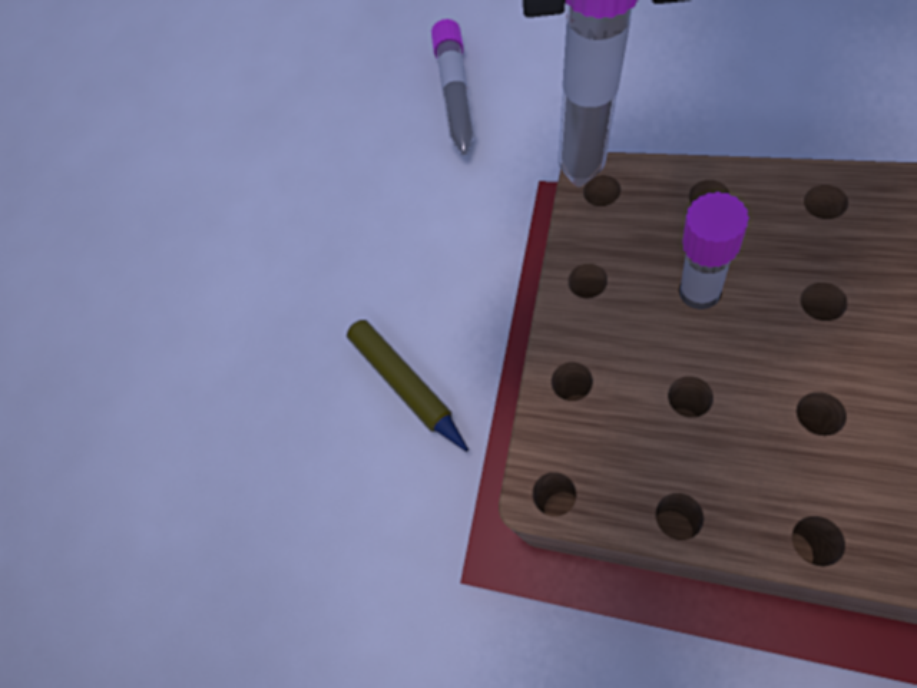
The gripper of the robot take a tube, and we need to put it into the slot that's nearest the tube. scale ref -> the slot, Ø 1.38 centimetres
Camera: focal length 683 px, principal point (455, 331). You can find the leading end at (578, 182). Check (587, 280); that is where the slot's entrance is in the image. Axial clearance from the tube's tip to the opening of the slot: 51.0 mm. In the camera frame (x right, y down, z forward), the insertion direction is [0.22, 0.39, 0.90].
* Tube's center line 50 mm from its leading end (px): (594, 55)
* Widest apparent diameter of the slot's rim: 40 px
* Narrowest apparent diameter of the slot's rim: 35 px
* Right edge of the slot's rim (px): (607, 278)
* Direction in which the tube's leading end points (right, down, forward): [0.10, 0.35, 0.93]
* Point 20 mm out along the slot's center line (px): (584, 252)
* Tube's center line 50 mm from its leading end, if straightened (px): (565, 50)
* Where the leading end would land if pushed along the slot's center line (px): (587, 266)

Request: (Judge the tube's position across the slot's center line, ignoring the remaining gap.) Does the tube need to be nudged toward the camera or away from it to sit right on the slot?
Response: Toward it

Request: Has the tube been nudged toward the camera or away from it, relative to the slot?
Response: Away from it

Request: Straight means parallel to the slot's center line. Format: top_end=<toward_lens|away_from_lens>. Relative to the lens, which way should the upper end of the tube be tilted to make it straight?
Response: top_end=away_from_lens

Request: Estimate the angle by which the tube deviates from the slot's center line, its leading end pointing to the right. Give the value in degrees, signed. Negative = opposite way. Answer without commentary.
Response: -7
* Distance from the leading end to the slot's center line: 6 mm
